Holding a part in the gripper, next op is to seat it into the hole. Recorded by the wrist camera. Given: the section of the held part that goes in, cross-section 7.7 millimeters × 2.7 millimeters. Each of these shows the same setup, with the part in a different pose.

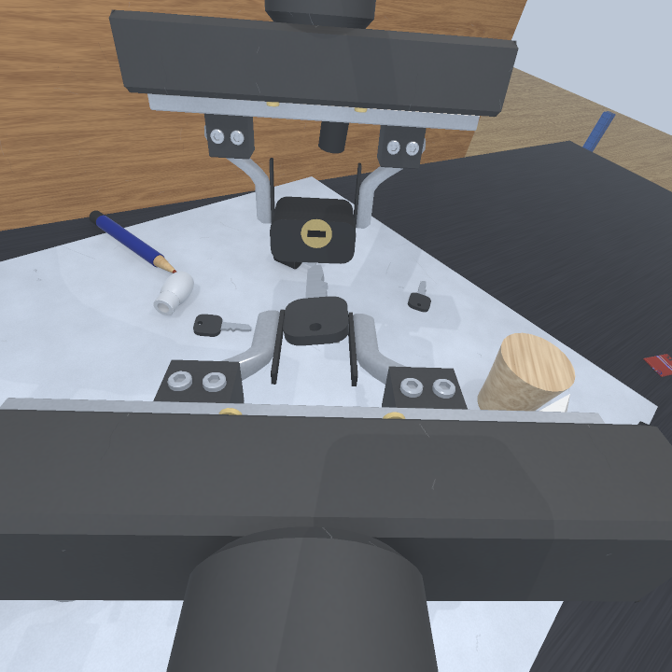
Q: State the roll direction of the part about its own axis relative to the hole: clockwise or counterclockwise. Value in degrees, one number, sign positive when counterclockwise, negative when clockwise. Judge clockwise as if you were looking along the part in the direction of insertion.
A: 8.2
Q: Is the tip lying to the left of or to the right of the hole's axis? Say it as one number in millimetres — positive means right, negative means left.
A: 1.2
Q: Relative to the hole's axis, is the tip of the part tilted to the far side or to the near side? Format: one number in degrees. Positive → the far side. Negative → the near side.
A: 0.0
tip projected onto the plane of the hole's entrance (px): (319, 234)

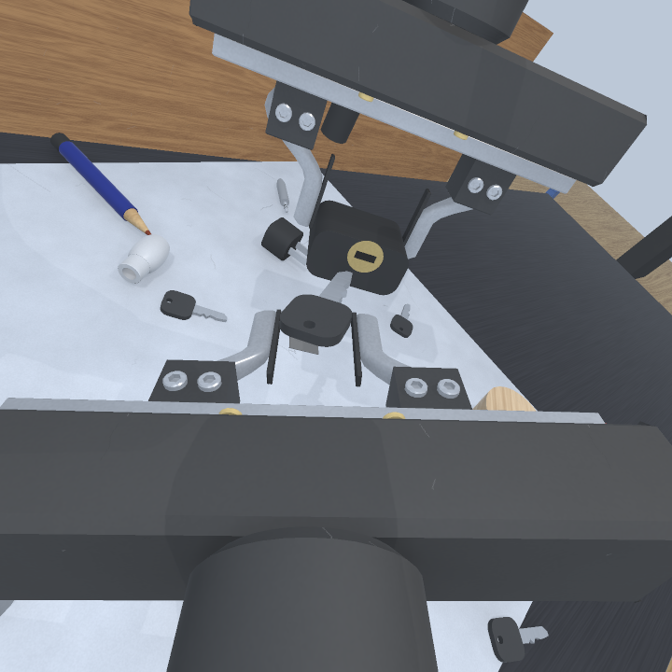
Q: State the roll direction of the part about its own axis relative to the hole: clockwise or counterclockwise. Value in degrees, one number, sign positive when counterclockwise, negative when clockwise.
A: 12.3
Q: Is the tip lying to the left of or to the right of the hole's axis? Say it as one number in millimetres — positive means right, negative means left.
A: -6.7
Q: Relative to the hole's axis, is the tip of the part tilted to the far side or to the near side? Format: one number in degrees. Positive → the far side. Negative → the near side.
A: 8.1
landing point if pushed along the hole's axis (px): (349, 271)

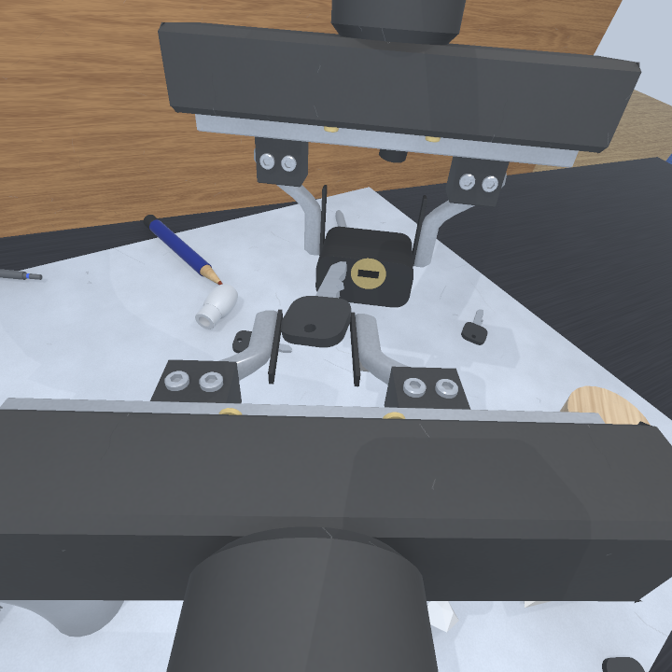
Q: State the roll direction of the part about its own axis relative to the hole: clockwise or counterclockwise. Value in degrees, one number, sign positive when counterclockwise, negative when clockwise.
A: 8.2
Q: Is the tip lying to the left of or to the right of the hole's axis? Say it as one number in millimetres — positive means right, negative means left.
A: -10.0
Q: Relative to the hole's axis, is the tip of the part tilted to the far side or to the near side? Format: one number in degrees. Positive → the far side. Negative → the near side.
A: -5.0
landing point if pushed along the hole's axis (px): (344, 261)

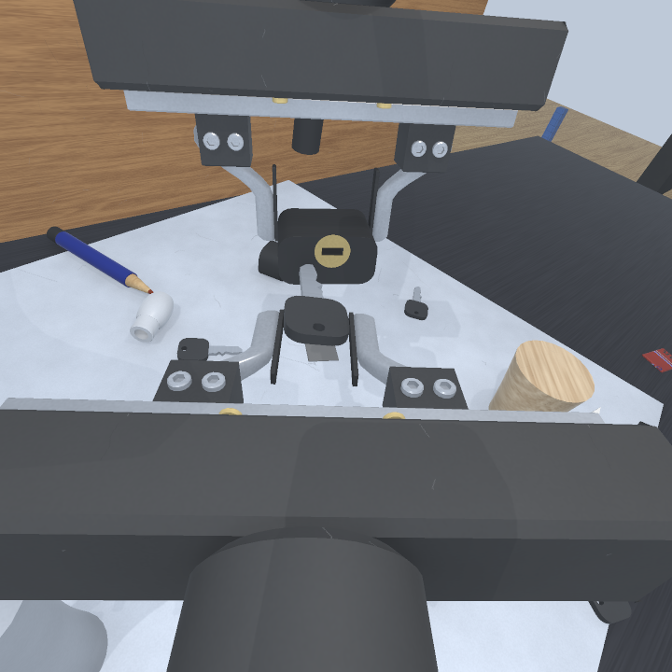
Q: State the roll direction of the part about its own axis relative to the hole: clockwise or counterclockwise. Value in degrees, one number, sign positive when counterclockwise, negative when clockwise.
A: -8.7
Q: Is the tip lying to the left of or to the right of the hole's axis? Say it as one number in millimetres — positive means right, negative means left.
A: -9.8
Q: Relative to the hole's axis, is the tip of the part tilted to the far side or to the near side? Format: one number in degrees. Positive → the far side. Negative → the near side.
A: -0.7
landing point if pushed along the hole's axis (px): (309, 266)

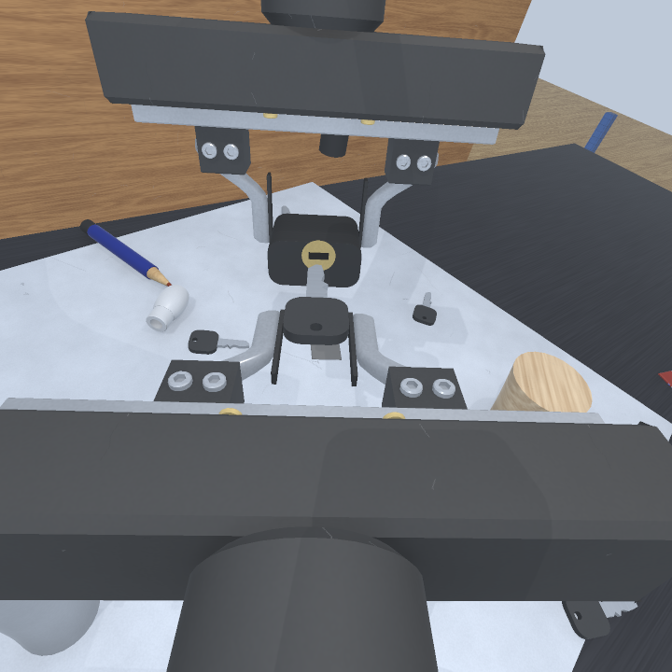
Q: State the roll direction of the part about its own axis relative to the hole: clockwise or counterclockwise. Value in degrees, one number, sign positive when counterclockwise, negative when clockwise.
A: 0.0
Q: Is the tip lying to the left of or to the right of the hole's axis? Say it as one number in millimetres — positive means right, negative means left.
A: 0.0
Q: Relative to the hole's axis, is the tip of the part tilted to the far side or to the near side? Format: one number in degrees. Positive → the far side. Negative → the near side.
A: 0.0
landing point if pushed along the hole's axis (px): (318, 256)

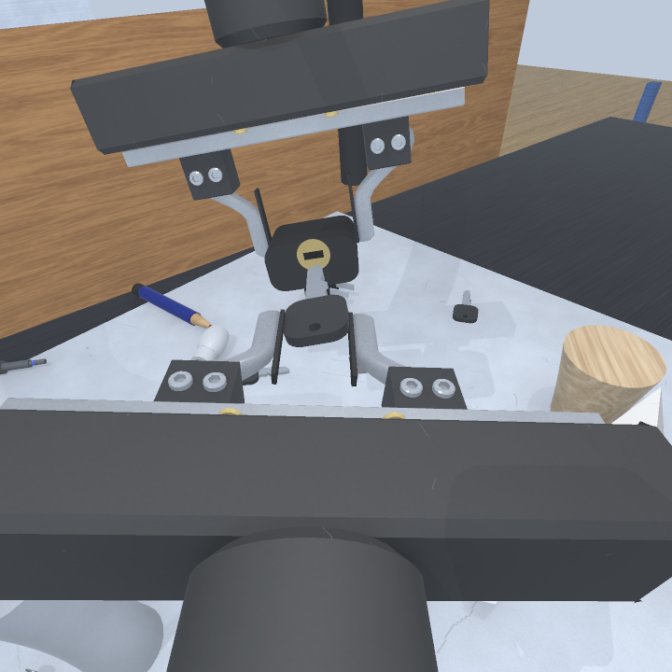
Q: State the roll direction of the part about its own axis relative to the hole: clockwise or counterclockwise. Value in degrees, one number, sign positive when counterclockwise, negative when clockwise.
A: 1.7
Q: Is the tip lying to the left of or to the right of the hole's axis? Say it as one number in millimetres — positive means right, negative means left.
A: 2.5
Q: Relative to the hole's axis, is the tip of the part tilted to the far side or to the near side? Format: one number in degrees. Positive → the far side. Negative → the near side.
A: -4.8
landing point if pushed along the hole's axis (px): (319, 256)

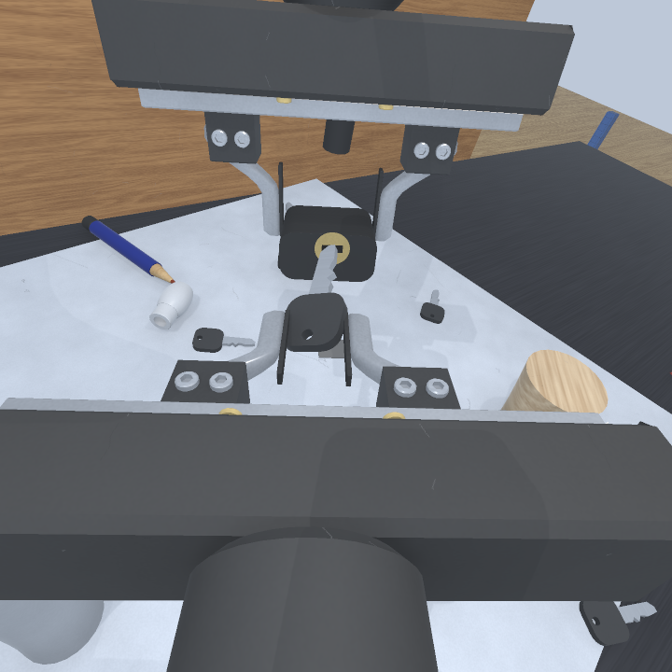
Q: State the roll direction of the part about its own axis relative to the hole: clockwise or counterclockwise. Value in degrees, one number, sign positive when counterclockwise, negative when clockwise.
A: 21.0
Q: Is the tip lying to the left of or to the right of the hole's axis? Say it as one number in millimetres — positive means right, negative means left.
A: 0.3
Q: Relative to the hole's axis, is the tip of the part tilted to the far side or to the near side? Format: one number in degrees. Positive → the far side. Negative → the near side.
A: -18.5
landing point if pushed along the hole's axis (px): (332, 238)

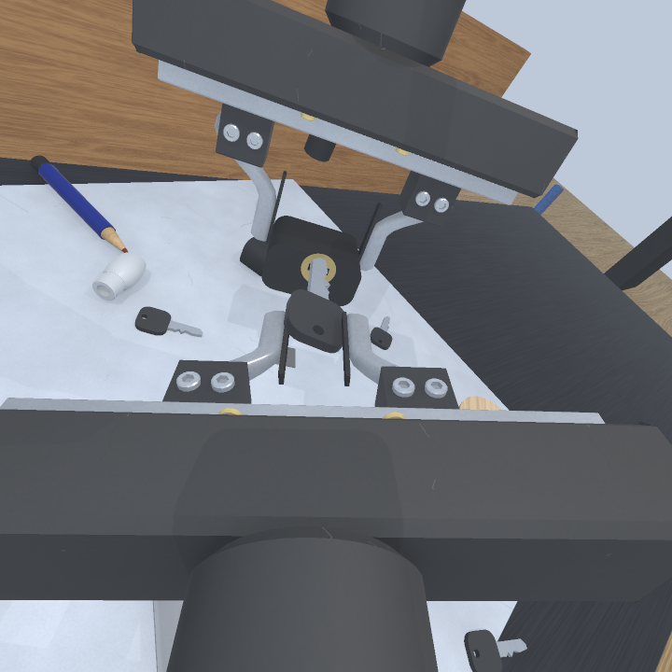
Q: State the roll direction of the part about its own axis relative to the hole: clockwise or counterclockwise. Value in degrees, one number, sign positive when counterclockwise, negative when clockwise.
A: -10.9
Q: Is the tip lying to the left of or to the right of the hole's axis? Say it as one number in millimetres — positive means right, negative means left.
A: 1.0
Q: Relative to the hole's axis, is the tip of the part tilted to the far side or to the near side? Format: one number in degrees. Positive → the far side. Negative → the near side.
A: -5.4
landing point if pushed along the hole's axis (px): (321, 260)
